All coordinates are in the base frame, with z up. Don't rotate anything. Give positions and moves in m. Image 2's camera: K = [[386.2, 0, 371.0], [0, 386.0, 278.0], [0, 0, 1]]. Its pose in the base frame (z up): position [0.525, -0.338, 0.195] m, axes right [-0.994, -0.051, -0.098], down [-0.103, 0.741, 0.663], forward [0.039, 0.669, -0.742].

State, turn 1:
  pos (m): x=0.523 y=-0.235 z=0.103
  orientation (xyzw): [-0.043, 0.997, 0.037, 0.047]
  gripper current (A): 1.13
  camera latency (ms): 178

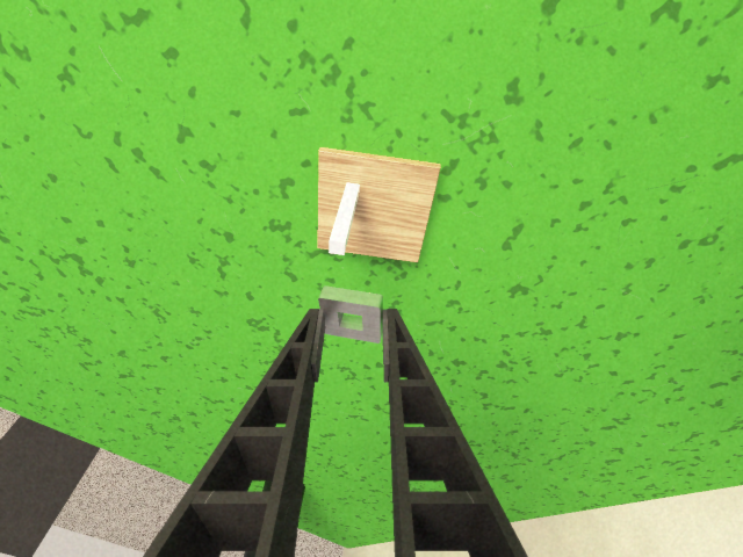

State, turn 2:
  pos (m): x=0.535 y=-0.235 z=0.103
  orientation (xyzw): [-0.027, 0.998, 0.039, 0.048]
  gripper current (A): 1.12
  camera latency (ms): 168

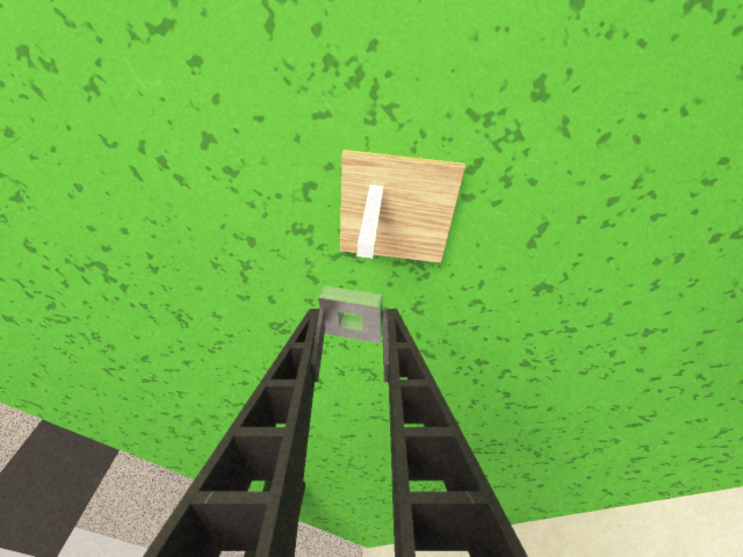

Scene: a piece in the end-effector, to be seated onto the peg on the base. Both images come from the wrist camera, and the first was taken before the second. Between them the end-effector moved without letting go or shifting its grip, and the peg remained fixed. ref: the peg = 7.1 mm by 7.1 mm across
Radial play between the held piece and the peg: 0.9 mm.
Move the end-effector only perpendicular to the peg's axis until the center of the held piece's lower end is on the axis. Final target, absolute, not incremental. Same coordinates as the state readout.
x=0.535 y=-0.231 z=0.103

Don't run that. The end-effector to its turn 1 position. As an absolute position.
x=0.523 y=-0.235 z=0.103

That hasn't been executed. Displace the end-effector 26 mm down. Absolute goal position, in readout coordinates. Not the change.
x=0.535 y=-0.235 z=0.077
